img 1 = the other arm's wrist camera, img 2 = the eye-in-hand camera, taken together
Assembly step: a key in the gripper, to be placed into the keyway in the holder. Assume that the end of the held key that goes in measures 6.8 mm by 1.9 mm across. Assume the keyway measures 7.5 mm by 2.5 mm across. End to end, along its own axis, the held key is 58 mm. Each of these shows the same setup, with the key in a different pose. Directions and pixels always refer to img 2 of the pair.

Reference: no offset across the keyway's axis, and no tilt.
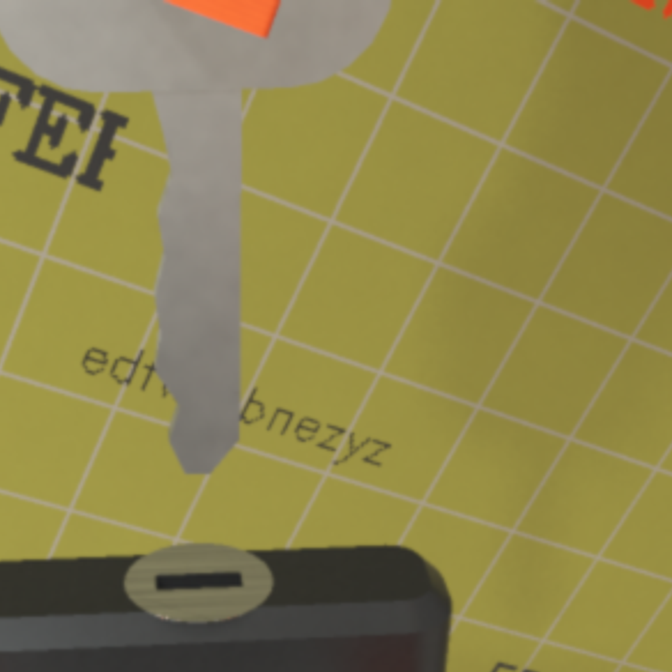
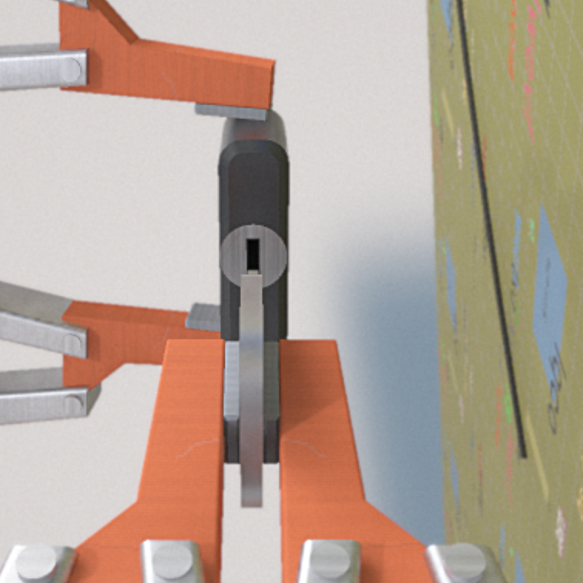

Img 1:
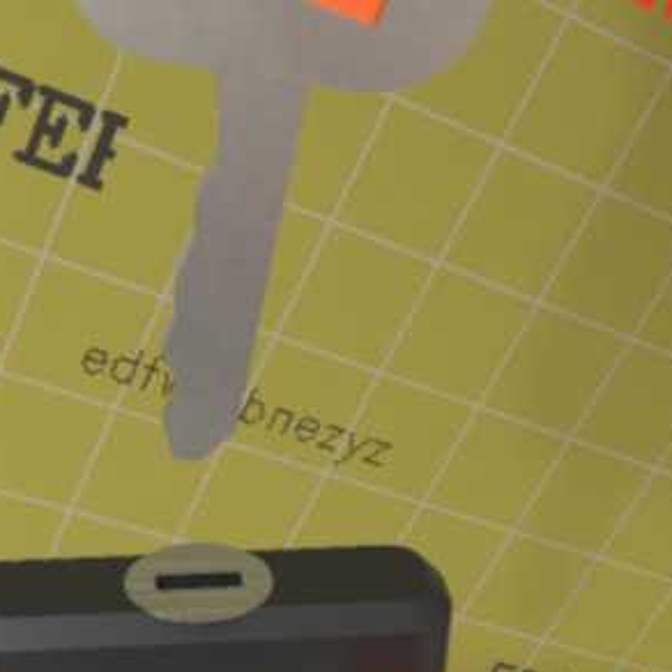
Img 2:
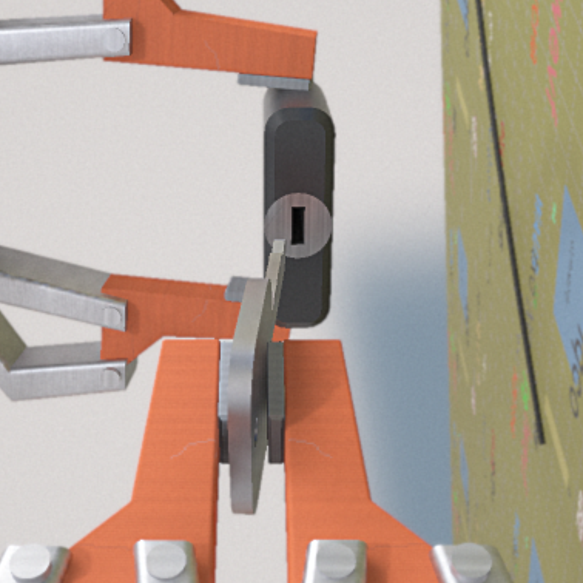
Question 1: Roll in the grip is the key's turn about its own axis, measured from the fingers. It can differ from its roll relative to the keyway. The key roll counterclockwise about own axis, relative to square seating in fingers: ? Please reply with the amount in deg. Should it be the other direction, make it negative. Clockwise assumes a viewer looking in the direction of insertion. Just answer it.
1

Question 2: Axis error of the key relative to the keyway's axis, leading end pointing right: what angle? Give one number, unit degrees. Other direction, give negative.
7

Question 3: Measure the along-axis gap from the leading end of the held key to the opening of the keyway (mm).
14.1 mm

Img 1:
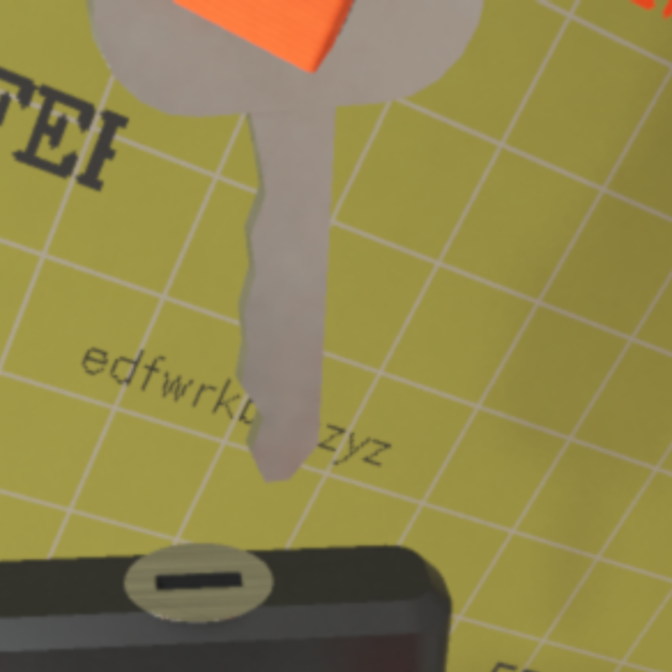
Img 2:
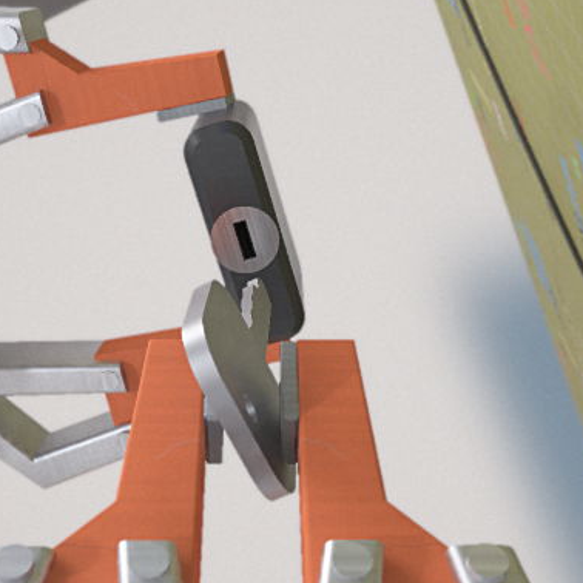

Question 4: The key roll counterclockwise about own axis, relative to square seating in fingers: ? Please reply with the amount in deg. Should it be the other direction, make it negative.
26

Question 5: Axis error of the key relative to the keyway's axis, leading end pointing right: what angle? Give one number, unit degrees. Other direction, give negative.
2

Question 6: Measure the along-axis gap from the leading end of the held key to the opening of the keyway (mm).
9.5 mm

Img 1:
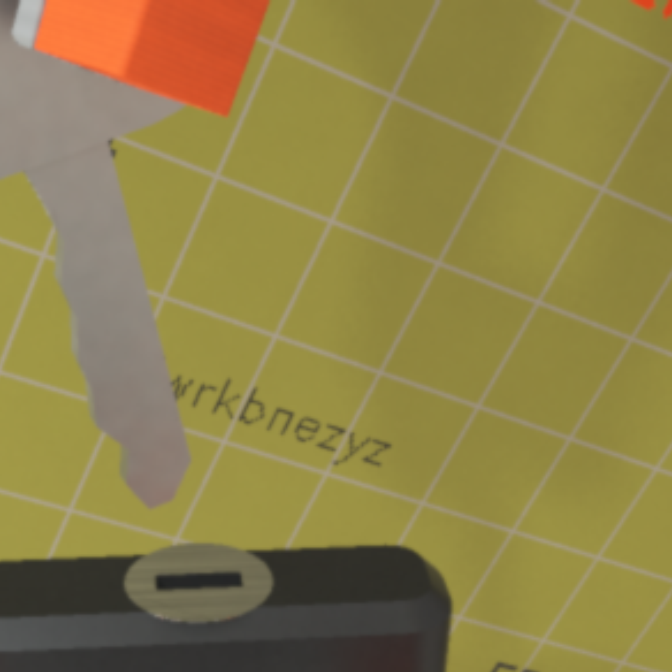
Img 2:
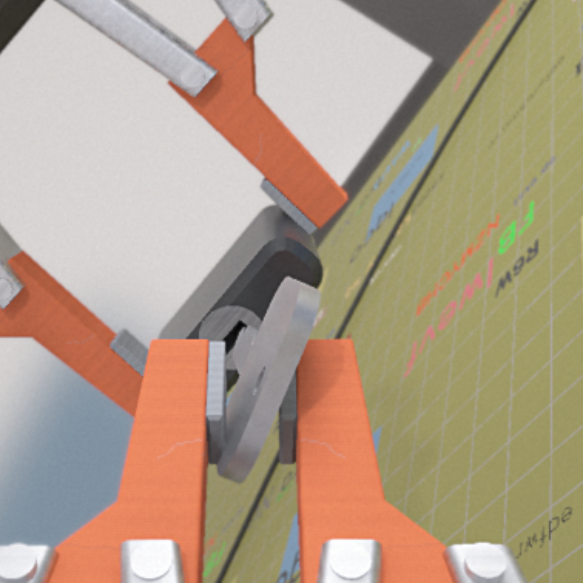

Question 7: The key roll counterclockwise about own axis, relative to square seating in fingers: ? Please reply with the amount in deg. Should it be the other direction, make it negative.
-23

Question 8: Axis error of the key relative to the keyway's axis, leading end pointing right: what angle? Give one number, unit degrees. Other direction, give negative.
-3

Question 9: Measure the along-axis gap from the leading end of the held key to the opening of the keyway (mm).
8.3 mm

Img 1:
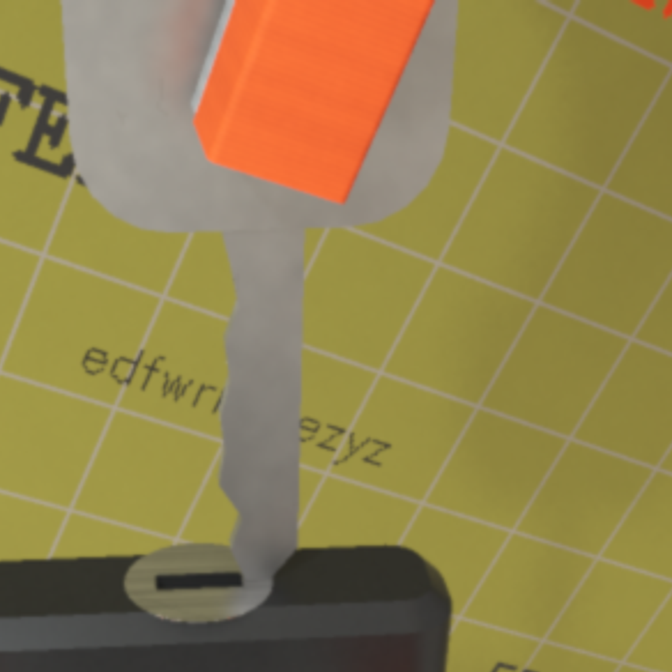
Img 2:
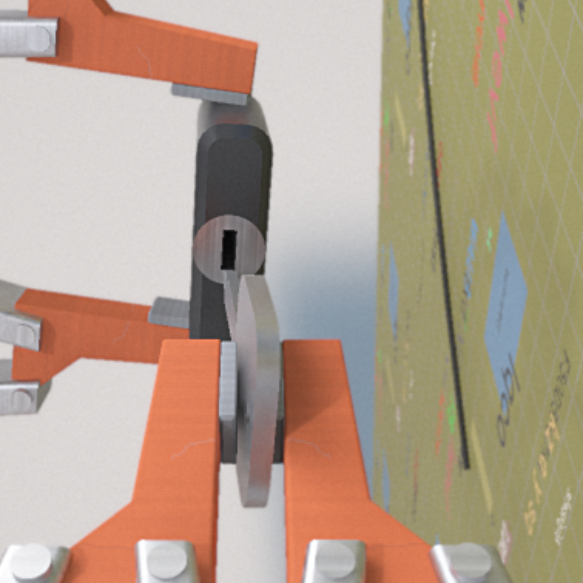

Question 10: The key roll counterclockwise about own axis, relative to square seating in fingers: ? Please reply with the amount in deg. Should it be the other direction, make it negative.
-4

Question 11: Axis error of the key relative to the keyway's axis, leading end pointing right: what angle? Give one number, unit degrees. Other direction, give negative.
-3

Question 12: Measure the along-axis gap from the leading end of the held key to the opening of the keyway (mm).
0.2 mm
